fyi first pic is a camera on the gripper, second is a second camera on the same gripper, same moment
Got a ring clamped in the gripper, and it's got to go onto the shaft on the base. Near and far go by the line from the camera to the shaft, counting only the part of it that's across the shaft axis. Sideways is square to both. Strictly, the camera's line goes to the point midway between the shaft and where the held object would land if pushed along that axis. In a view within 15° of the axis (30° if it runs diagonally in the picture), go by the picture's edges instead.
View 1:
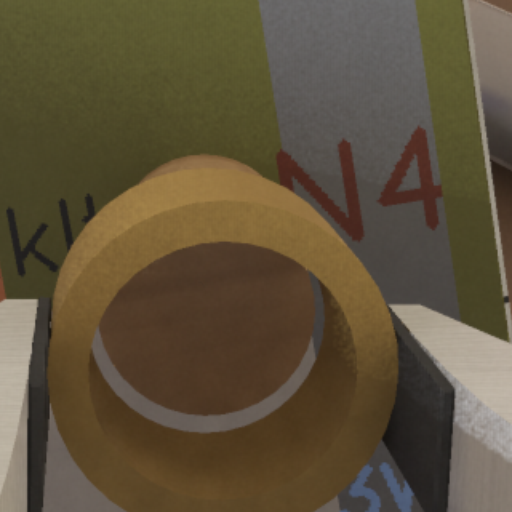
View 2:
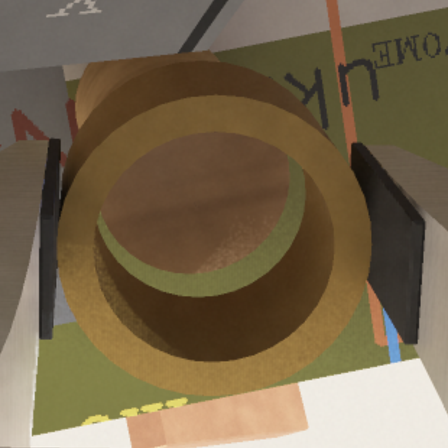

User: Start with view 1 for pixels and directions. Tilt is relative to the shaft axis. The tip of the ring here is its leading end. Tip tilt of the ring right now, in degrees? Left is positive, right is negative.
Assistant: +4.3°
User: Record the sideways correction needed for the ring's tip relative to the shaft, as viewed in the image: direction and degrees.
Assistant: Right, 4.3°
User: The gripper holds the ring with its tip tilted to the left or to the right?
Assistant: The tip is tilted to the left.
